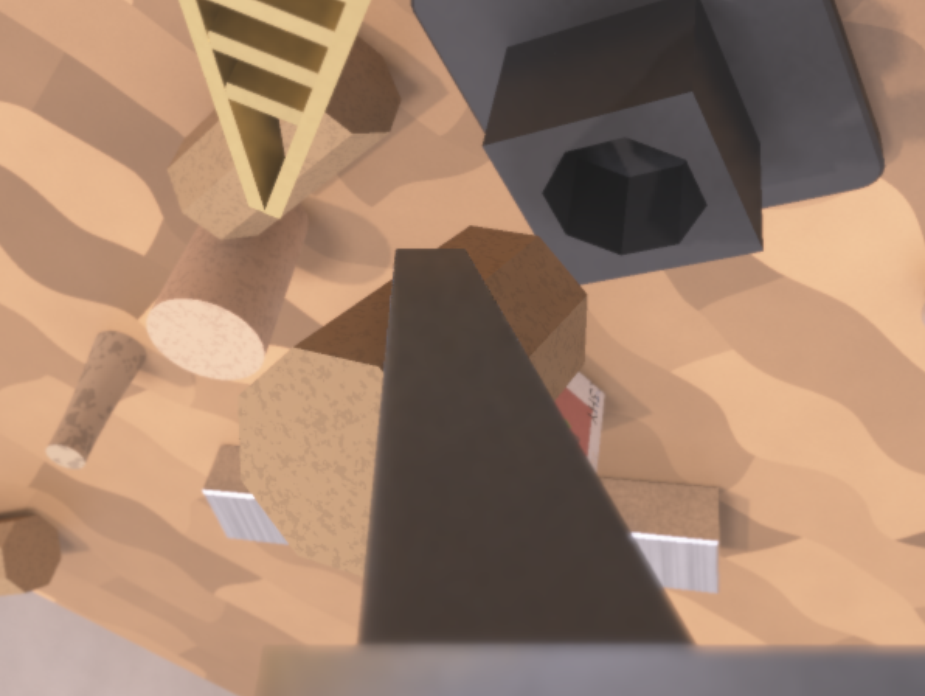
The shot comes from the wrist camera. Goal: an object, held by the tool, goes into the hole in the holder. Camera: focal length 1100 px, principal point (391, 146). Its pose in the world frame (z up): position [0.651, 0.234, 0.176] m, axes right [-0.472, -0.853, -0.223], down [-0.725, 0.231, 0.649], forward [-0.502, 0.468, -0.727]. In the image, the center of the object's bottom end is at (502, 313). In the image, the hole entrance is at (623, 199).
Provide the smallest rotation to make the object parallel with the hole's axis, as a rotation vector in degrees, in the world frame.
[2, -30, 0]
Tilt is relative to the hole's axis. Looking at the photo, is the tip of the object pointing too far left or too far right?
It's pointing too far right.
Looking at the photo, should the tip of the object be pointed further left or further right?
It should be pointed further left.
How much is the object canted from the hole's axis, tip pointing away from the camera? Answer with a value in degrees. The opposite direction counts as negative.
26
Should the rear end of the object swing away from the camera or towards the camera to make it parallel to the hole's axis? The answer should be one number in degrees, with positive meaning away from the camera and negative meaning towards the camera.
26
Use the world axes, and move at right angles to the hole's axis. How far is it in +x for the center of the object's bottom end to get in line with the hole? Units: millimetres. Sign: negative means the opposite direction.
-14.5
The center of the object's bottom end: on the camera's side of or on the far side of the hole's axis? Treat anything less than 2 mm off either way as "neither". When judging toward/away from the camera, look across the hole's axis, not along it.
Camera's side
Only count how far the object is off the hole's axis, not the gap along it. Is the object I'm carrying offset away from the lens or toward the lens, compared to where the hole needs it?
It's offset toward the lens.
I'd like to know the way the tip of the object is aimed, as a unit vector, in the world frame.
[-0.50, -0.04, -0.87]
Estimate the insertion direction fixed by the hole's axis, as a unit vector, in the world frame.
[0.00, 0.00, -1.00]
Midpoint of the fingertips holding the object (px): (429, 365)
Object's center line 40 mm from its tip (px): (368, 435)
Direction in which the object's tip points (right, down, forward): [0.46, -0.21, 0.86]
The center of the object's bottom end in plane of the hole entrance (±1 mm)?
No
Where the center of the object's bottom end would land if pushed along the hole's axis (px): (534, 150)
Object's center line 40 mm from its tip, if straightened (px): (450, 573)
